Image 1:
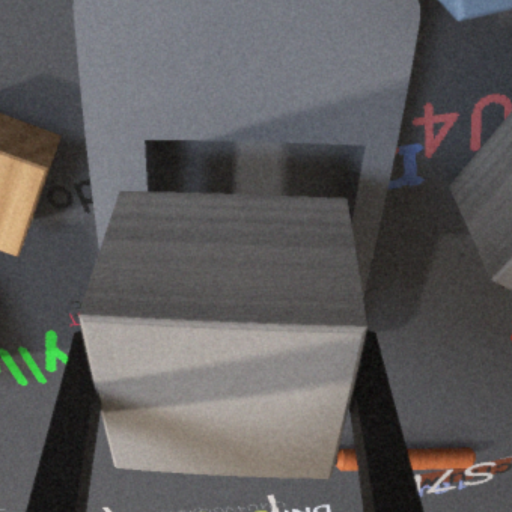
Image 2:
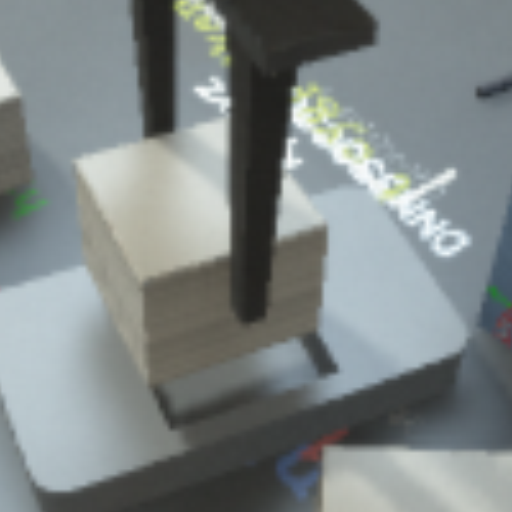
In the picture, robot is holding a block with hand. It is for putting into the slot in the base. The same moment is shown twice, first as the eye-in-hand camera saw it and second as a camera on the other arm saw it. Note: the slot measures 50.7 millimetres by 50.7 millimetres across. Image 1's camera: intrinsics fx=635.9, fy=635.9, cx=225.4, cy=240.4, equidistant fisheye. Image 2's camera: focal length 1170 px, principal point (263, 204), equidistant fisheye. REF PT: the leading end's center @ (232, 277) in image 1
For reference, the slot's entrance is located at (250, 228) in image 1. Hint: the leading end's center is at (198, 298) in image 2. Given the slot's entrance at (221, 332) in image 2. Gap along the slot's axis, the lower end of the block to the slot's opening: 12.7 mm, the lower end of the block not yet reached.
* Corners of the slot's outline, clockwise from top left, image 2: (107, 295), (266, 246), (341, 371), (170, 431)
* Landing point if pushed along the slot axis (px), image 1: (231, 243)

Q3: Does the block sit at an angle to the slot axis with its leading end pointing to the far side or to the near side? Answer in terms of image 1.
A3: Far side

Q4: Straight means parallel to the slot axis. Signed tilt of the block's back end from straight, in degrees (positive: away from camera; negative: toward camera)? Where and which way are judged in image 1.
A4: -2°

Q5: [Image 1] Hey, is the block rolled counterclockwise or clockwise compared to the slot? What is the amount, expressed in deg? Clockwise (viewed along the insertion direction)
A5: 1° counterclockwise
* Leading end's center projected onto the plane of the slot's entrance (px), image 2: (198, 326)

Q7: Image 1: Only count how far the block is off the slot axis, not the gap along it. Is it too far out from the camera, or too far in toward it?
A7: Too far out from the camera, 4.7 mm.
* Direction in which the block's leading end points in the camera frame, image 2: [-0.03, 0.74, 0.67]
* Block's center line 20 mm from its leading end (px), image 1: (227, 338)
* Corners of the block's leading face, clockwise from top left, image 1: (124, 192), (342, 199), (321, 348), (142, 340)

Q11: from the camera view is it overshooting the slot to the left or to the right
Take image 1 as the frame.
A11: to the left
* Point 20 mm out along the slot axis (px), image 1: (253, 284)
